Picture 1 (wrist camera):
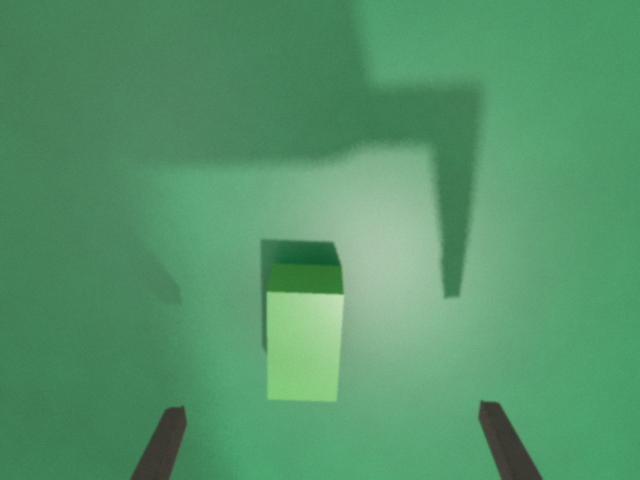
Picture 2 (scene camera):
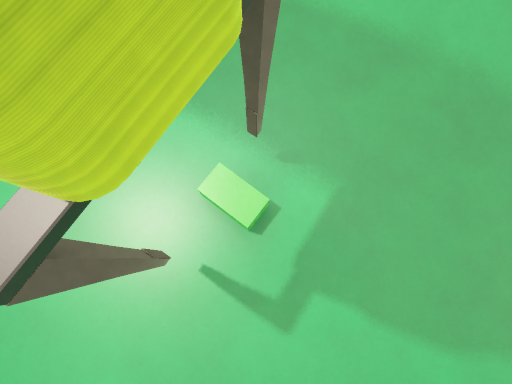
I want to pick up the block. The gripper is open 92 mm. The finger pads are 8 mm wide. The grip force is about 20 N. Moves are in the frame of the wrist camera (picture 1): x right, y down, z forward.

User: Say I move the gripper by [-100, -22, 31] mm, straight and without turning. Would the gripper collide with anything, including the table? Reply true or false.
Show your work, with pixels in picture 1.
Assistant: Path of the gripper's tip: [331, 411] to [64, 326]
Height above the table: 41 mm to 4 mm
After 61 mm, a finger hits the block at [301, 348].
Answer: true
